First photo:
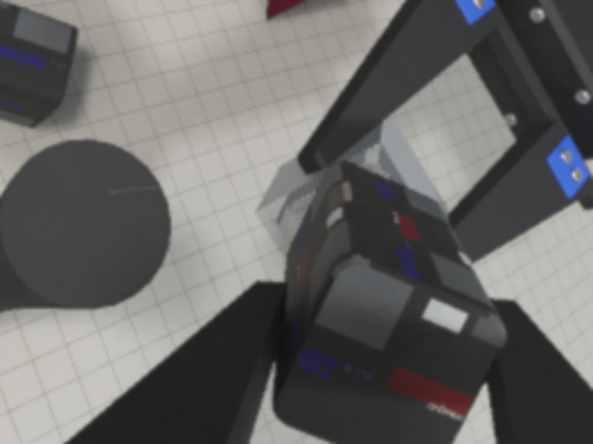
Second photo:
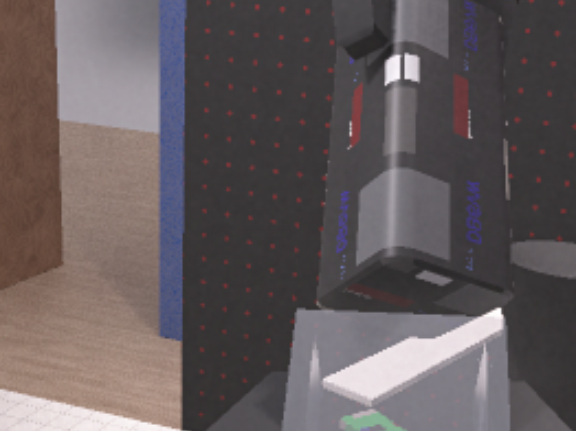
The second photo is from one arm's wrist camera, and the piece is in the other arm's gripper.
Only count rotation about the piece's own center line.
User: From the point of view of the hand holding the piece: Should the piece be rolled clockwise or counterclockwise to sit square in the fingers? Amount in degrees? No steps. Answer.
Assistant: Counterclockwise, 22 degrees
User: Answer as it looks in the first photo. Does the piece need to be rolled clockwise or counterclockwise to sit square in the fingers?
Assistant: Counterclockwise
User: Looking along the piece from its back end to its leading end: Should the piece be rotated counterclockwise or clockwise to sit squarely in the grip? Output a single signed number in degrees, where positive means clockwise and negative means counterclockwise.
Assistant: -22
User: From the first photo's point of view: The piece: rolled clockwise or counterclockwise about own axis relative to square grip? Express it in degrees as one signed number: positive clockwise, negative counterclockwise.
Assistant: +22
